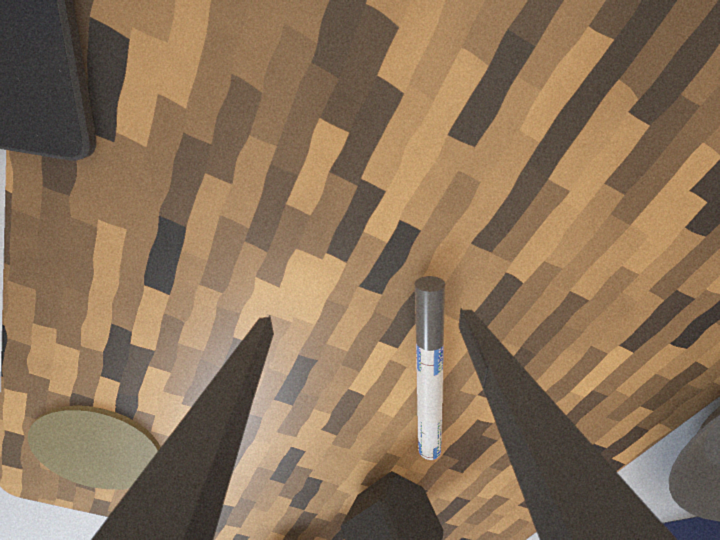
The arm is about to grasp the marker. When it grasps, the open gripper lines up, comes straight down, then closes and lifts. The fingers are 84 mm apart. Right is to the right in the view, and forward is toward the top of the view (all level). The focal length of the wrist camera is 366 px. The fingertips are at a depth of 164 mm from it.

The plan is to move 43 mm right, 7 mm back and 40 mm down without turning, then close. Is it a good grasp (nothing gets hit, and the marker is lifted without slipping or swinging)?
Yes.

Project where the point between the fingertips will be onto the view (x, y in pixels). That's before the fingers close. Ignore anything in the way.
(442, 286)

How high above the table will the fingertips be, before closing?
3 mm

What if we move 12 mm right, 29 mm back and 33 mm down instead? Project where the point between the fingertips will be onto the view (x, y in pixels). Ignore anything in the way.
(385, 326)

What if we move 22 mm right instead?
(413, 320)
